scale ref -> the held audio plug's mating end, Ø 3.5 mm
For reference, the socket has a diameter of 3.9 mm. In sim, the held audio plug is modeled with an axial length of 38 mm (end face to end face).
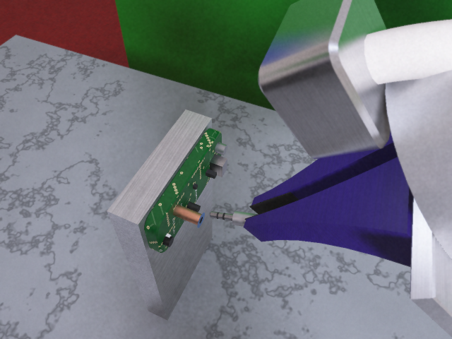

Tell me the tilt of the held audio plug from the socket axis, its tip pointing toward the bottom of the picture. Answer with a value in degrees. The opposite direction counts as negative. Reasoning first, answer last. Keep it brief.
Tip at (210, 214)
10 mm back along its center line: (227, 216)
If it were straight, that would be at (227, 221)
The difference has a component of 4.0 px toward the top of the picture
At about 1.93 px/mm, that's 4.0 / 1.93 = 2.1 mm
Its rear end leans asin(2.1 / 10) = 12° that way, so its tip points toward the bottom of the picture
=> +12
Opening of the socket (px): (201, 220)
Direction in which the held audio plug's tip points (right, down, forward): [-0.92, -0.09, 0.39]
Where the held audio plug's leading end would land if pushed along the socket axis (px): (204, 212)
